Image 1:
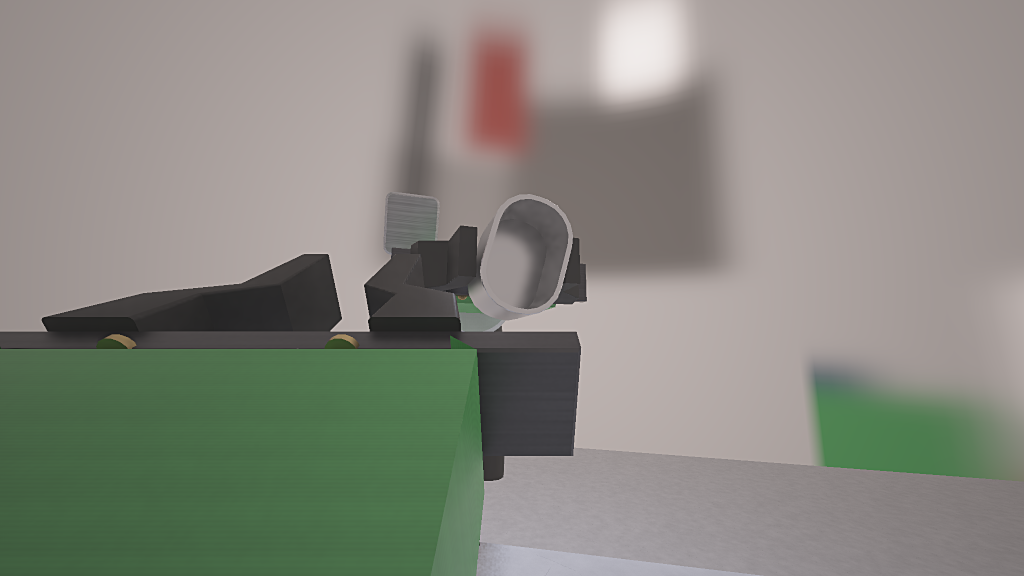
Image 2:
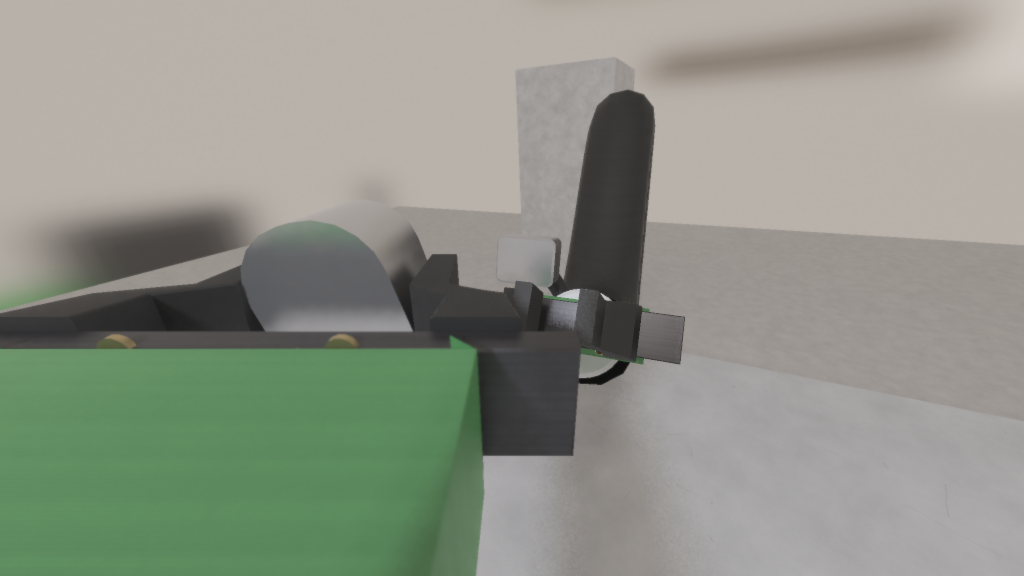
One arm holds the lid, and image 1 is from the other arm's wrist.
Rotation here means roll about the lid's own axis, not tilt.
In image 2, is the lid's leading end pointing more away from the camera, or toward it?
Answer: away
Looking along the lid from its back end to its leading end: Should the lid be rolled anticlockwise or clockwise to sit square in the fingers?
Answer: clockwise
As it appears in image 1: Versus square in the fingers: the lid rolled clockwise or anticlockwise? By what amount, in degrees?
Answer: 16 degrees clockwise
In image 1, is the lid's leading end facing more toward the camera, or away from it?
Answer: toward
